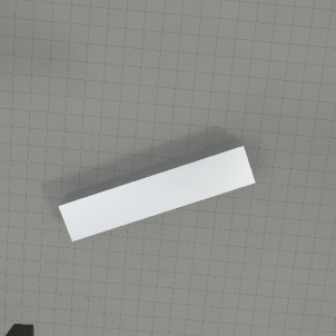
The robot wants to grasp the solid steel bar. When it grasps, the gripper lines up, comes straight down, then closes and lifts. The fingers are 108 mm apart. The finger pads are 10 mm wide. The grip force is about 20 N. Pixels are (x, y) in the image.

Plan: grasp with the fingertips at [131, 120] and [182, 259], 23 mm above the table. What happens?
It's held firmly, and lifts cleanly.
